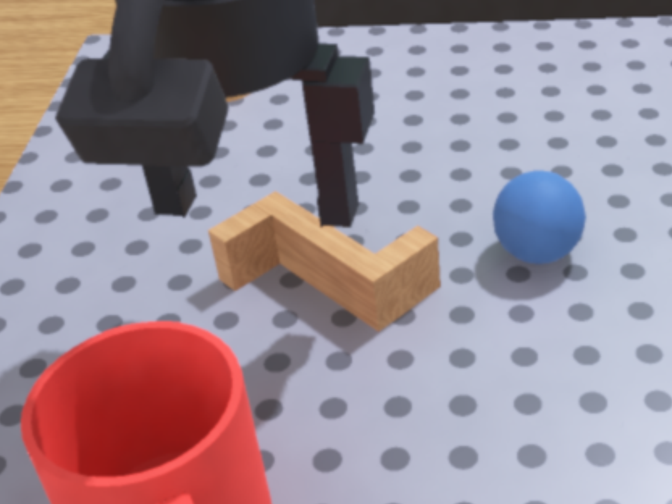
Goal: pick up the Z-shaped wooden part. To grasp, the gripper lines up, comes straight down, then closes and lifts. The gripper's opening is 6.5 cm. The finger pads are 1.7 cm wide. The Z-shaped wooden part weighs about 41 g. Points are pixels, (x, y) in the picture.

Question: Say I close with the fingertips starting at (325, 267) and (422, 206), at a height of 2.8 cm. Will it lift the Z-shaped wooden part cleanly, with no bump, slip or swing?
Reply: Yes
